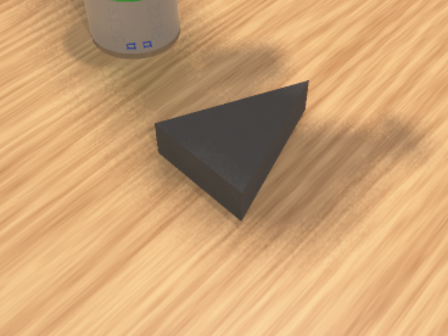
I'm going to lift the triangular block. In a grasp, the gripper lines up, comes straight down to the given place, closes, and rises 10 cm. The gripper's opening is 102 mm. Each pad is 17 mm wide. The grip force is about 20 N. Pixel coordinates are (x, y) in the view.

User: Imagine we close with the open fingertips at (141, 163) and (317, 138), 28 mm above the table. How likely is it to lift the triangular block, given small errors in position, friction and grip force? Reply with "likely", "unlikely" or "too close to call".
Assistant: unlikely
